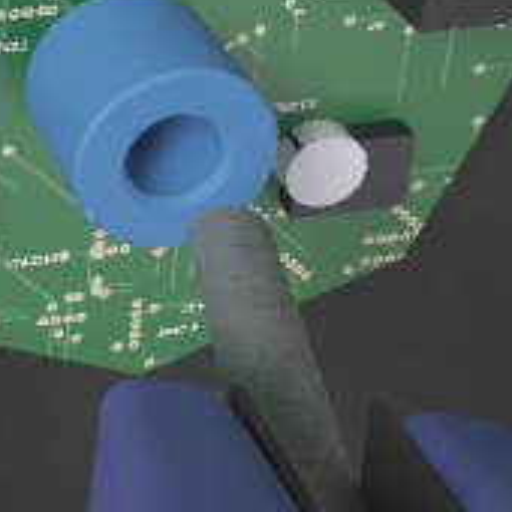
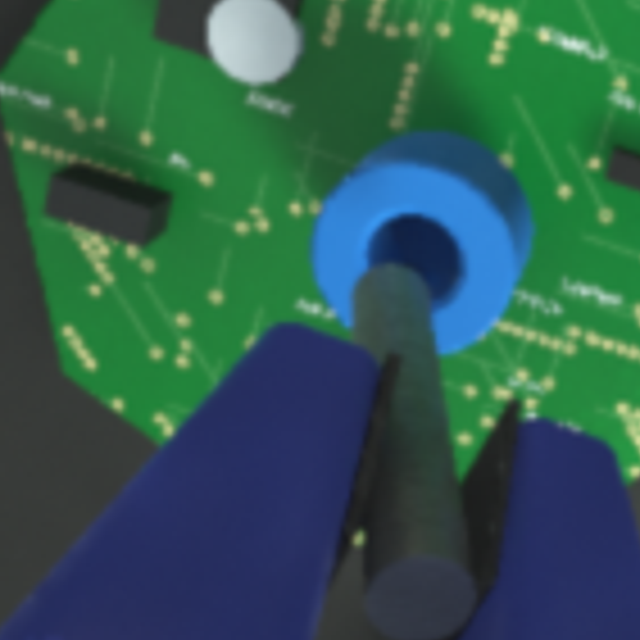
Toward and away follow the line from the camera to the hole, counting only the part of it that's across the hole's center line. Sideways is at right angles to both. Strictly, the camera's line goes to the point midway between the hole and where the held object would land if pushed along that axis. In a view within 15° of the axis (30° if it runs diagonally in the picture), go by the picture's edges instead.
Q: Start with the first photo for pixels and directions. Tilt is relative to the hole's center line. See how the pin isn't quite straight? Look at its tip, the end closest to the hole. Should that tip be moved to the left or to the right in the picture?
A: Left
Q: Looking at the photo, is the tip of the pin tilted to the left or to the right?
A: To the right.
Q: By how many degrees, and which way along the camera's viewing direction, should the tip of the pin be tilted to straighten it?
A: 10° toward the camera
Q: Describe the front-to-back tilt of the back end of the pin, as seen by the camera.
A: Leaning toward the camera
